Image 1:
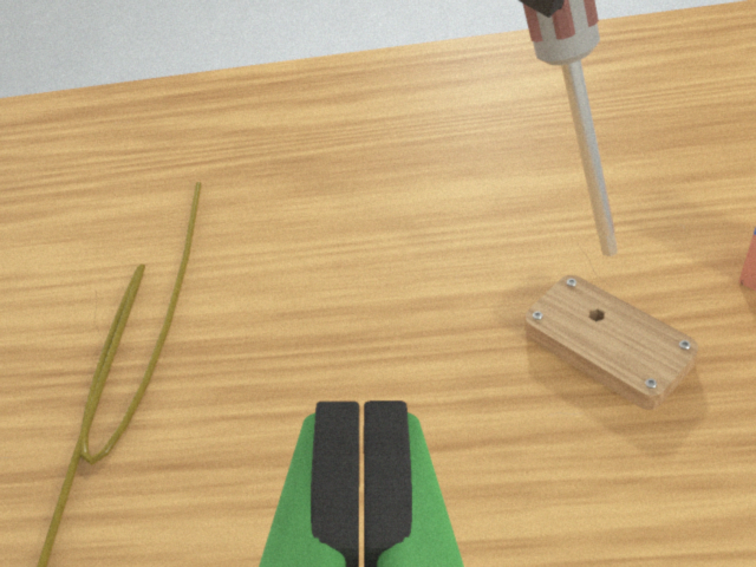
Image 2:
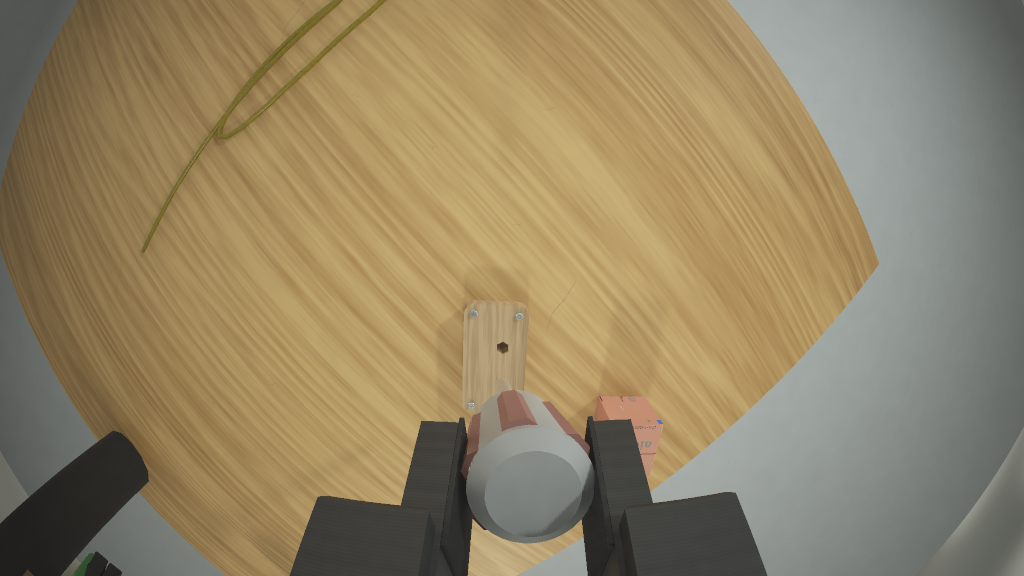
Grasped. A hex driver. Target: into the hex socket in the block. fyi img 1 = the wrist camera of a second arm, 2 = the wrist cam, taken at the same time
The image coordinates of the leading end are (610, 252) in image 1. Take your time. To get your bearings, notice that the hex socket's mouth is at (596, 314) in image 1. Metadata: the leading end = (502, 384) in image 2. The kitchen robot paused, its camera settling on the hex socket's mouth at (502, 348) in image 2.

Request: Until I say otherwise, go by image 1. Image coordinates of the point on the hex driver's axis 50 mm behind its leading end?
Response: (587, 140)
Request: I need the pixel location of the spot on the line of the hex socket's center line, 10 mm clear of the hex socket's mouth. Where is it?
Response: (598, 299)
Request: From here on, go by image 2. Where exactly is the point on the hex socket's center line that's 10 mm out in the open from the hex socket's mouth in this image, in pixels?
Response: (502, 354)
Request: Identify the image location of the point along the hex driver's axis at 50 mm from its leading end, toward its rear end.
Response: (507, 404)
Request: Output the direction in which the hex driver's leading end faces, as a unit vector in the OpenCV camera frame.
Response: [-0.10, 0.09, 0.99]
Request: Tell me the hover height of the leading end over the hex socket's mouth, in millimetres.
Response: 40.9 mm
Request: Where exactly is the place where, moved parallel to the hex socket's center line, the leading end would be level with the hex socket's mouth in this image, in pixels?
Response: (502, 353)
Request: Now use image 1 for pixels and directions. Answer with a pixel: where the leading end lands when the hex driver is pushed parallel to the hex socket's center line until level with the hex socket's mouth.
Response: (602, 317)
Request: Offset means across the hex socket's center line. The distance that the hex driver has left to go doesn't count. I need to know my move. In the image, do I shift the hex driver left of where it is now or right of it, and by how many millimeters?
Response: Left of it, 2.7 mm
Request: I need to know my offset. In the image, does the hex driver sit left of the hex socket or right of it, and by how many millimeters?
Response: Right of it, 2.7 mm
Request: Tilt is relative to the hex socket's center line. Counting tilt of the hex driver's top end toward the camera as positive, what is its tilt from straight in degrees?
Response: -10.3°
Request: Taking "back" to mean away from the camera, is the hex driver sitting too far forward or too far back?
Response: too far forward
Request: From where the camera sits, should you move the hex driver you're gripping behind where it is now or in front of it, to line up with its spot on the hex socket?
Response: Behind
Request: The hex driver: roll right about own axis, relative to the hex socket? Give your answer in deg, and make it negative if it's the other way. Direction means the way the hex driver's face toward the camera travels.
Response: 4.7
